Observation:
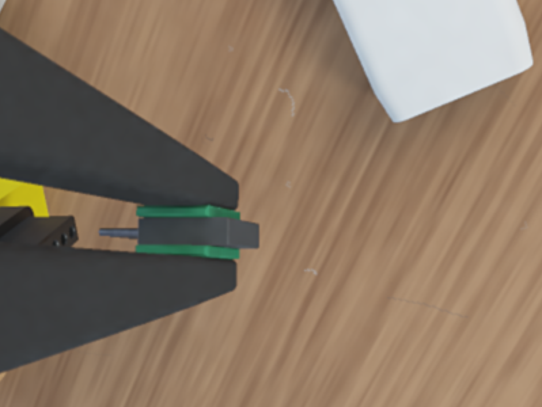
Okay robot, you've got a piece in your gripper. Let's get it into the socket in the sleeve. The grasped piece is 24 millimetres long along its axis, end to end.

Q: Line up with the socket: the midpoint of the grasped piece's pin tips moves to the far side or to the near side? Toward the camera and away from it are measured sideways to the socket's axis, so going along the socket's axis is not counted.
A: Near side
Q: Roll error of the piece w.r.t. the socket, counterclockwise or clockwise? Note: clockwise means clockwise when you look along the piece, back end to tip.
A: Clockwise
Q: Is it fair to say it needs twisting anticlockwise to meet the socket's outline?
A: Yes
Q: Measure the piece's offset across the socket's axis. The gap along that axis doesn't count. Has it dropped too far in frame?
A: No
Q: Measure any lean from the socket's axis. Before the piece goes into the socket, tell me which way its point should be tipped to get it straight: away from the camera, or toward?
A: Toward
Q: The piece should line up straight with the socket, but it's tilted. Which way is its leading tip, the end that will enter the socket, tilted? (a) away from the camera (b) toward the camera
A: a
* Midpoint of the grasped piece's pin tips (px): [115, 233]
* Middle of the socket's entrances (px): [59, 243]
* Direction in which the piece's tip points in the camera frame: [-0.97, -0.01, 0.24]
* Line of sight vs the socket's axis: 64 deg
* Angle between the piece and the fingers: 91 deg
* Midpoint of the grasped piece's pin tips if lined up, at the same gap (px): [110, 241]
